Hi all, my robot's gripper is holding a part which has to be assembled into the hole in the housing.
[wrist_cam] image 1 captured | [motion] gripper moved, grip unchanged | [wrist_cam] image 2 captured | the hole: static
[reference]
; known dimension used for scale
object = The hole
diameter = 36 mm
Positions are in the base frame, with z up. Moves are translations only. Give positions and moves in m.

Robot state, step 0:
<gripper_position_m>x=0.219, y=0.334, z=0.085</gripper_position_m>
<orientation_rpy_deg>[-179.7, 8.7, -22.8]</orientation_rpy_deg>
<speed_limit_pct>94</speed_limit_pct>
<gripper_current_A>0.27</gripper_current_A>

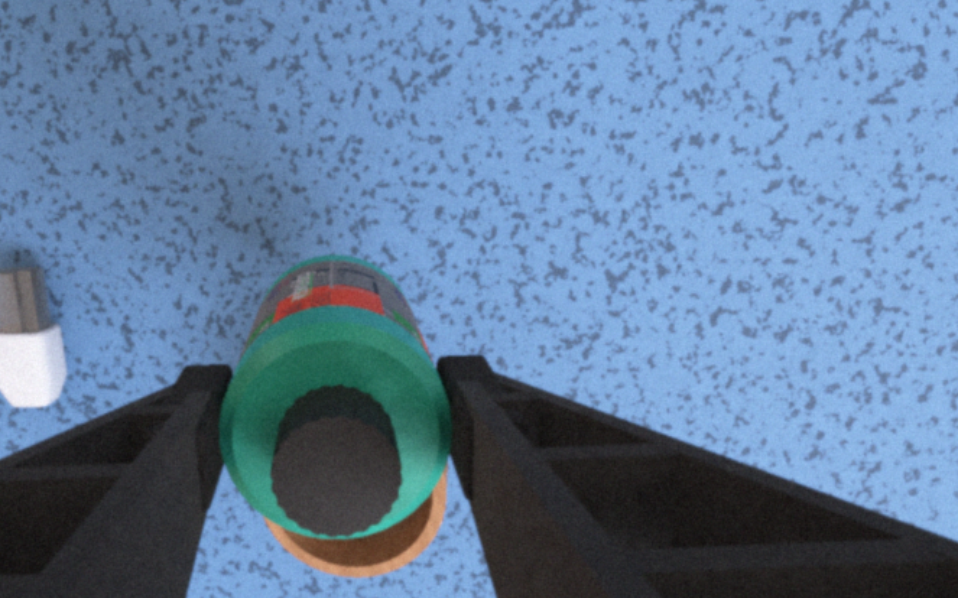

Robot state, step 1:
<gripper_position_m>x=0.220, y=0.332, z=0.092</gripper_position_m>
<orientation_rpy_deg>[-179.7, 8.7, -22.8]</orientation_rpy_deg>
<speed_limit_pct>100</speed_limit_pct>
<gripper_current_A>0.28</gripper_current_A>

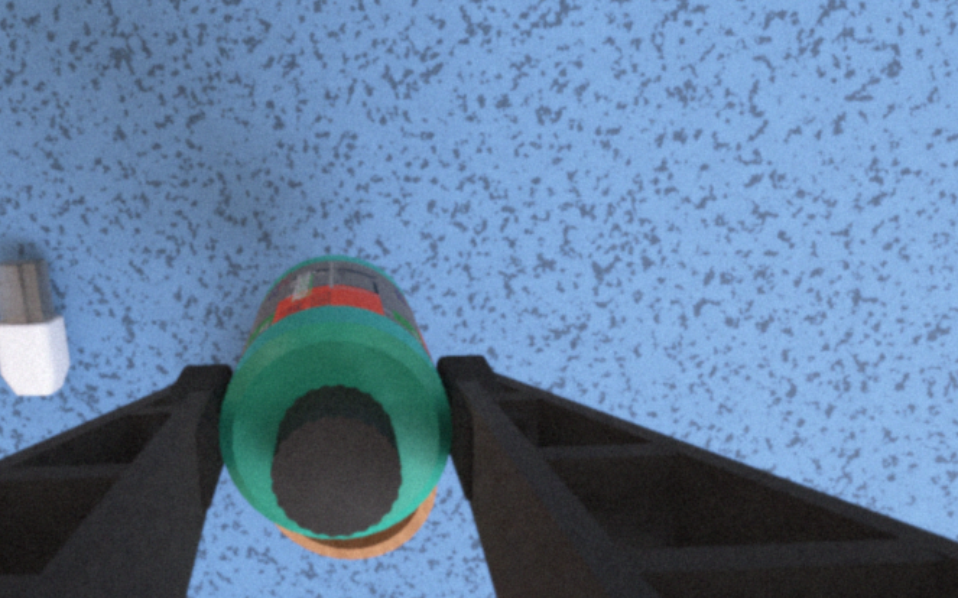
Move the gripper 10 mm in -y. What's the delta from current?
x=0.000, y=-0.010, z=0.000
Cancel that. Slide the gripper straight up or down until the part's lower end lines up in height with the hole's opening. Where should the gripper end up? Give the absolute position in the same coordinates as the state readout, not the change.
x=0.220, y=0.332, z=0.083
